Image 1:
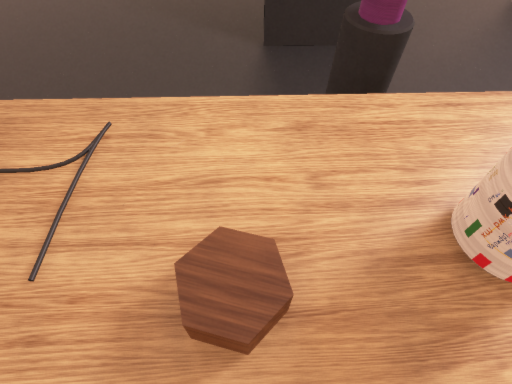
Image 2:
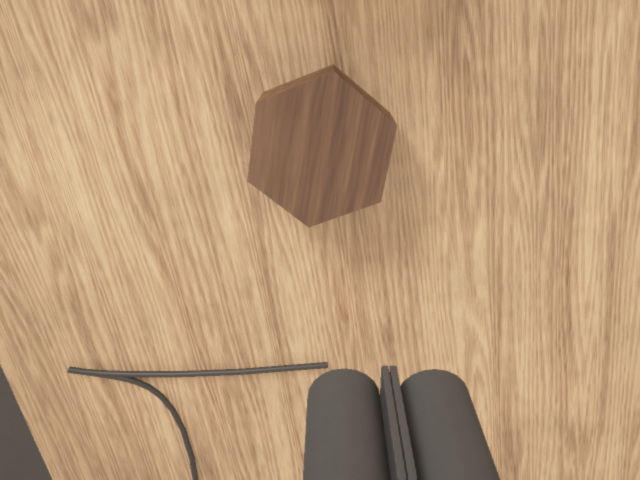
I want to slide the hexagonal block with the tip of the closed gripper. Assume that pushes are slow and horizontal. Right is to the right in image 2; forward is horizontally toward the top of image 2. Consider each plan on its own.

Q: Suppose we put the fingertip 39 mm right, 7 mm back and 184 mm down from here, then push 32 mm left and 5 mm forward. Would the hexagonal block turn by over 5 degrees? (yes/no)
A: no

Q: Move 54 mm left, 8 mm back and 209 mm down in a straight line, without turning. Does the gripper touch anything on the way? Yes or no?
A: Yes

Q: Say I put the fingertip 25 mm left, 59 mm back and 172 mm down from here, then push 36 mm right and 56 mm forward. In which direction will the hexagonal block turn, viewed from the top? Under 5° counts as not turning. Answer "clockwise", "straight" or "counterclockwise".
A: counterclockwise
